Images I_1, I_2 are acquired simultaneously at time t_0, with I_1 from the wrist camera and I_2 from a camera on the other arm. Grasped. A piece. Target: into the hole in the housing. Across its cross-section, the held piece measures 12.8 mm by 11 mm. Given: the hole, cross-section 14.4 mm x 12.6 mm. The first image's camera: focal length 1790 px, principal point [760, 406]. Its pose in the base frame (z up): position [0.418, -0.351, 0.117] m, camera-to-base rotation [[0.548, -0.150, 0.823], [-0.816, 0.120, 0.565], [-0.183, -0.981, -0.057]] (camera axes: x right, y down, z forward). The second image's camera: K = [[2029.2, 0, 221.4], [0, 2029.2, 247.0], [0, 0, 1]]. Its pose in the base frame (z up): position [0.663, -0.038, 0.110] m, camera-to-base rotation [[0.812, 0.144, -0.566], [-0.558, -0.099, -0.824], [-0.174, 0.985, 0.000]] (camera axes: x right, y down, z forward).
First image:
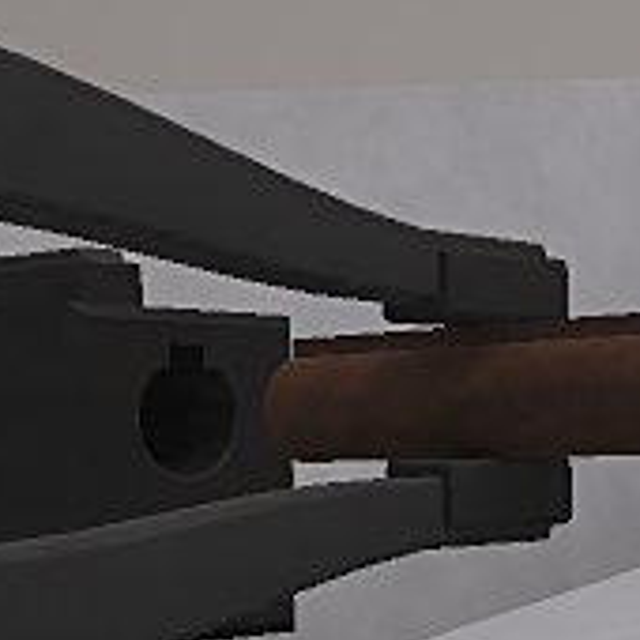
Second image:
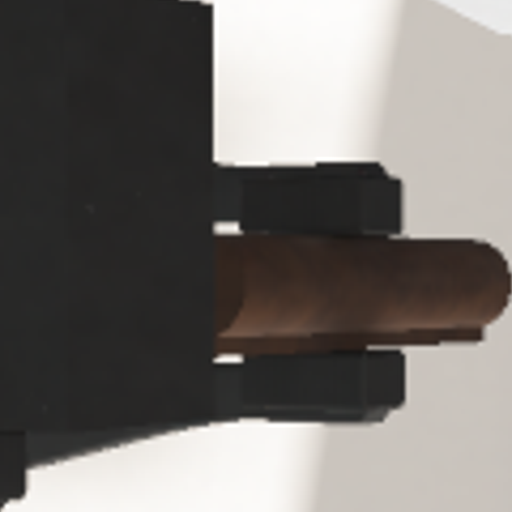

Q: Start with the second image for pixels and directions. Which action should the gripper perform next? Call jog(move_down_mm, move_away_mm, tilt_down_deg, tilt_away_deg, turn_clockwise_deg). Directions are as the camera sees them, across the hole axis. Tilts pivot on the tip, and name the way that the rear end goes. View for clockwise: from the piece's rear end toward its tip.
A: jog(-0.5, 0.1, 0, 0, 0)
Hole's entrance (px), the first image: [190, 419]
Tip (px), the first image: [305, 409]
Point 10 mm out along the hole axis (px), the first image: [251, 416]
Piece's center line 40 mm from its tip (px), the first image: [605, 396]
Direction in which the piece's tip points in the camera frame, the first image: [-0.83, 0.03, 0.56]
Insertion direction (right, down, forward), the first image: [-0.83, 0.03, 0.56]
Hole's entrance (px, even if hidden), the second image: [87, 281]
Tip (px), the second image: [200, 285]
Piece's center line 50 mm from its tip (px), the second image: [438, 284]
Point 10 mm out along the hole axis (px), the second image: [150, 281]
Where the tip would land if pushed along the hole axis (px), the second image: [88, 286]
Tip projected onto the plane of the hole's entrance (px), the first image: [191, 414]
